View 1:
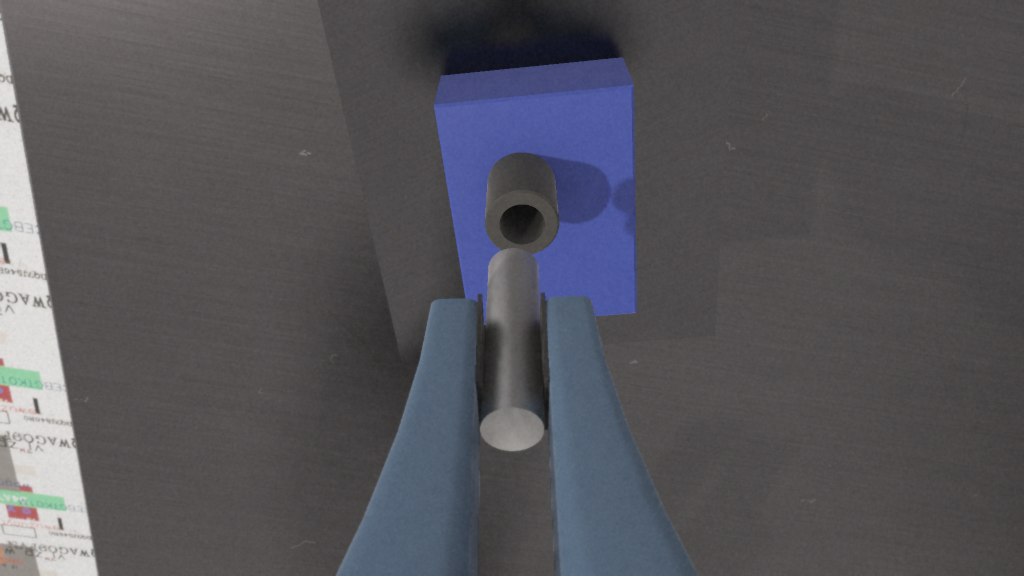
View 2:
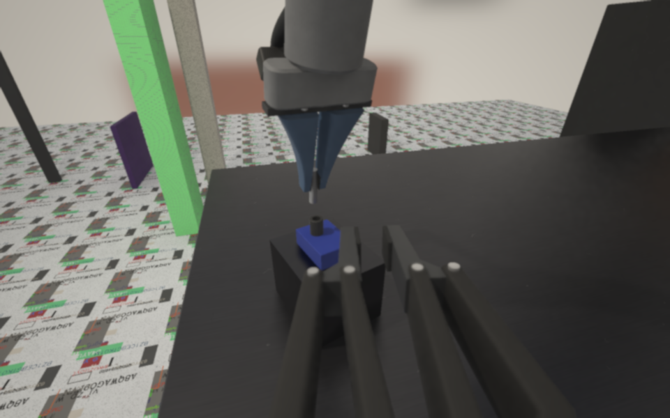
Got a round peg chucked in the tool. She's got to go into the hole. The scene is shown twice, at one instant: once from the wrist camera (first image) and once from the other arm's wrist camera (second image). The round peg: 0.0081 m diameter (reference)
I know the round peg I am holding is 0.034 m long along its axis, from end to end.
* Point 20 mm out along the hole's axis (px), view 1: (523, 284)
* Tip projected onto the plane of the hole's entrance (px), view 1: (513, 214)
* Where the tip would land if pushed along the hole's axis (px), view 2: (314, 217)
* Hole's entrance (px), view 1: (522, 224)
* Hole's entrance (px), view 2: (316, 218)
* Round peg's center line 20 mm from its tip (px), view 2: (313, 183)

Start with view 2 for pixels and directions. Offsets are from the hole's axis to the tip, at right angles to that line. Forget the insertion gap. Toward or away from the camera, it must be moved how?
Toward the camera
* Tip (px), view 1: (513, 268)

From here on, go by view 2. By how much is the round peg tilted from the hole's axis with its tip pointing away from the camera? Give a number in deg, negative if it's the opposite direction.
4

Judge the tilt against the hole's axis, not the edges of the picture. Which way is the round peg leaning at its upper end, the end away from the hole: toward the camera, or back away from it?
Toward the camera
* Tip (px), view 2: (313, 201)

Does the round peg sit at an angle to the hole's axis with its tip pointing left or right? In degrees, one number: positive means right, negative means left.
-1

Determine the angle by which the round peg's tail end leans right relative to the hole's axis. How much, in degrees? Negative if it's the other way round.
1

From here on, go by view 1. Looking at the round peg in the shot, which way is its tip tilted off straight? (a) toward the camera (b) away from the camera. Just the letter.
a

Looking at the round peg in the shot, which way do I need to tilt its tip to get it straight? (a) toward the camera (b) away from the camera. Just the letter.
b
